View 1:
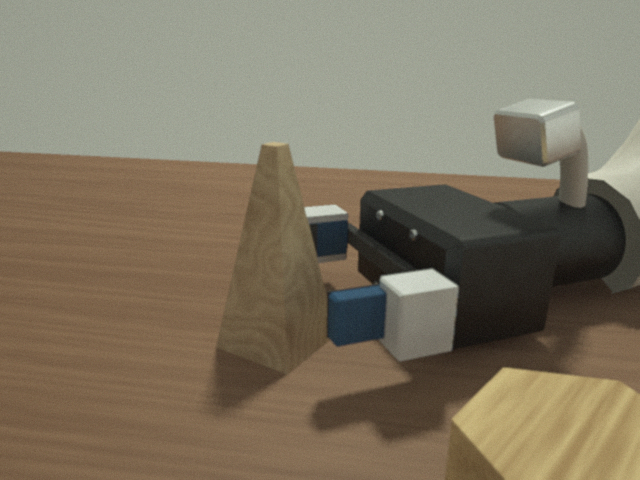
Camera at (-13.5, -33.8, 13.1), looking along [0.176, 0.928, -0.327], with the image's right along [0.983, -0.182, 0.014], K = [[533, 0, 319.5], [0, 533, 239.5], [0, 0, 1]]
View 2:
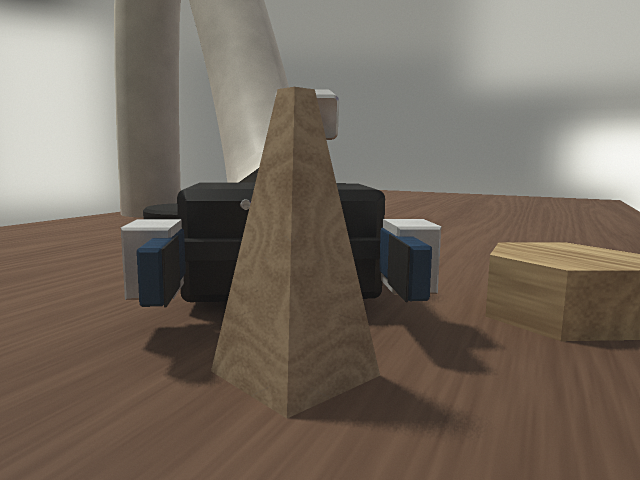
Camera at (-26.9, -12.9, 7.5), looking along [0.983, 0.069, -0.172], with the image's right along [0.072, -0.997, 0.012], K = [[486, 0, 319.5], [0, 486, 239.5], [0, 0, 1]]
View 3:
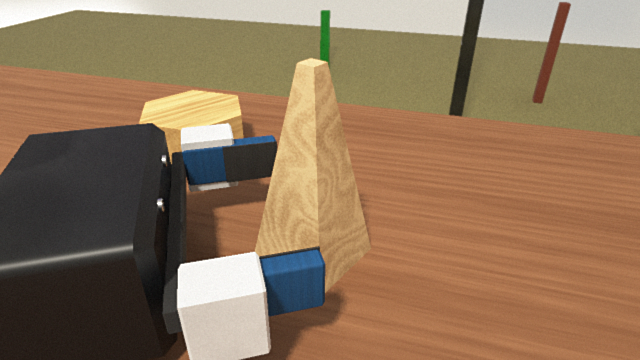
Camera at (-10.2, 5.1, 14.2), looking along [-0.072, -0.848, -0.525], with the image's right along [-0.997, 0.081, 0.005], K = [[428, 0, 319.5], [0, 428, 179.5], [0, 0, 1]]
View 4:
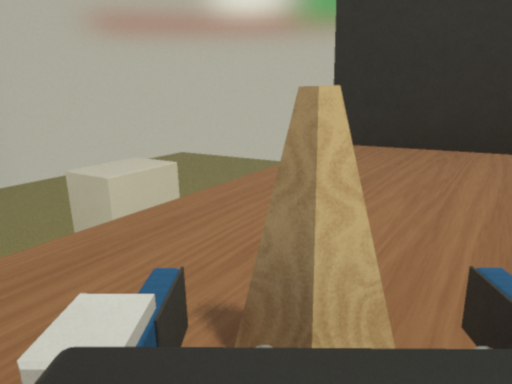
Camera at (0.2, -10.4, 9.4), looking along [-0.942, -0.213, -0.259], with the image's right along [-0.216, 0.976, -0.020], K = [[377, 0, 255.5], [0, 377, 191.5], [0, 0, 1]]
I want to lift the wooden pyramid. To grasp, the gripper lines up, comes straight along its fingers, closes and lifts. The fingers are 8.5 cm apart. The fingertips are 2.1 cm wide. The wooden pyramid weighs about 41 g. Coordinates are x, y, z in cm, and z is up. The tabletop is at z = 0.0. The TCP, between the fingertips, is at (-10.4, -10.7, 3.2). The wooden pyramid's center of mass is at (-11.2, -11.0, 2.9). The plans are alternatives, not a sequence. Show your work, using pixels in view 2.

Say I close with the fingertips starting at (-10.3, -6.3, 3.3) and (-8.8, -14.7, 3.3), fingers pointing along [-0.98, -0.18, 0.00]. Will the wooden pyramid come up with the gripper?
Open fingertips: (168, 271) and (399, 268)
Their height above the table: 3.3 cm
Way in: clear.
The fingers overlap it by 0.6 cm from their tips.
They meet a corner or a slope.
That's too steep for friction to hold.
Answer: No

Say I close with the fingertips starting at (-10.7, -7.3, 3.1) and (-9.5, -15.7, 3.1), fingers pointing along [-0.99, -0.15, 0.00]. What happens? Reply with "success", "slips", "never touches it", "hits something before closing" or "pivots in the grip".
Open fingertips: (192, 281) and (430, 279)
Their height above the table: 3.1 cm
Way in: clear.
The fingers overlap it by 1.3 cm from their tips.
They meet a corner or a slope.
That's too steep for friction to hold.
Answer: slips
